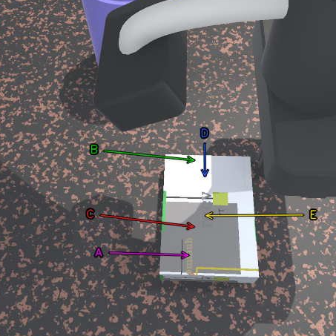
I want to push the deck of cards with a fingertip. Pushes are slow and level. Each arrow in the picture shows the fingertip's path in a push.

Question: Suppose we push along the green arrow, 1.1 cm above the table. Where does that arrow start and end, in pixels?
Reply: From (104, 150) to (193, 160)

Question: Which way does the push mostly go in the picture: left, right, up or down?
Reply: right

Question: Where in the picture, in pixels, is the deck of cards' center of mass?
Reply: (207, 215)

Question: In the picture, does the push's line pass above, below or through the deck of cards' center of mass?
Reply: Above it

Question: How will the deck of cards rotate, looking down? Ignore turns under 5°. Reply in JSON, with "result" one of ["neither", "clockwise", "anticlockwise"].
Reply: {"result": "clockwise"}
